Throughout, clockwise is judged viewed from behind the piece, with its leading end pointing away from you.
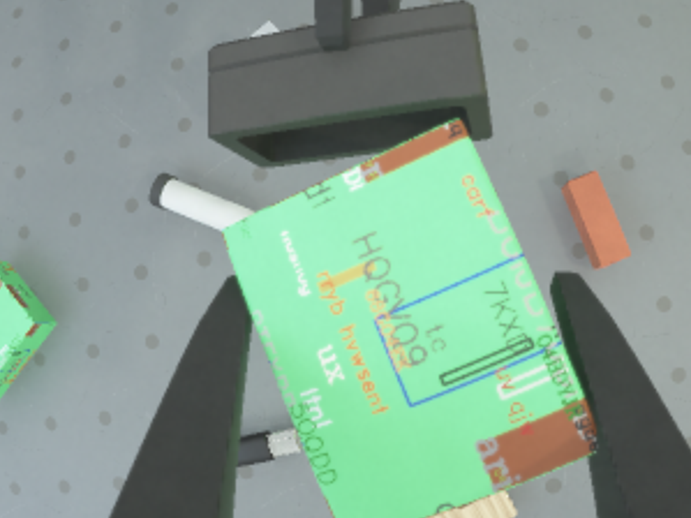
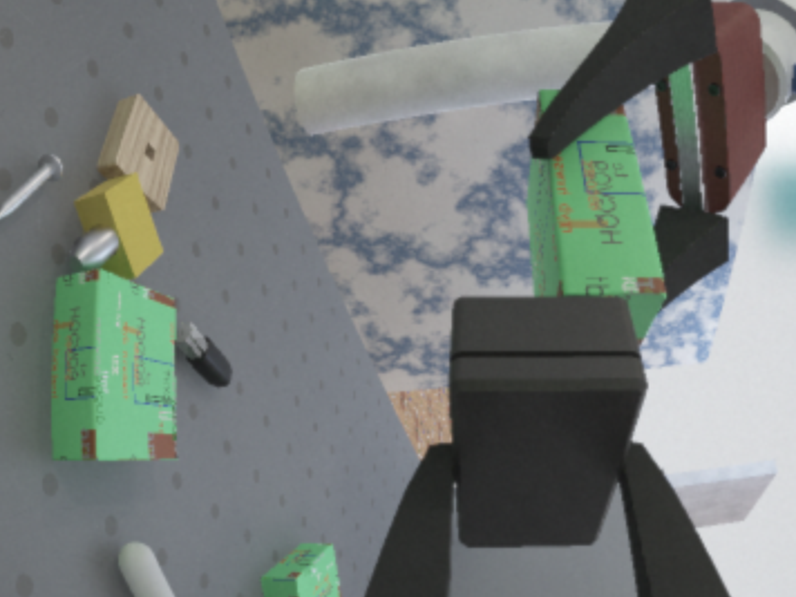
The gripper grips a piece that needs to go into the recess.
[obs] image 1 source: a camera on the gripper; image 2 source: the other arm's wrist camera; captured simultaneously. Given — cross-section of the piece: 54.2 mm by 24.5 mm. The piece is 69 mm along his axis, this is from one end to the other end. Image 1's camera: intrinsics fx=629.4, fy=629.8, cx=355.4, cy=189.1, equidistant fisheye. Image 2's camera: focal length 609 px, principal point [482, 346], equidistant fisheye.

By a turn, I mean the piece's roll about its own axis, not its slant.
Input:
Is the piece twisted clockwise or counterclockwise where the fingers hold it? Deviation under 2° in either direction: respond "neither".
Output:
counterclockwise
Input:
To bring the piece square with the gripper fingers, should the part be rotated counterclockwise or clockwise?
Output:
clockwise
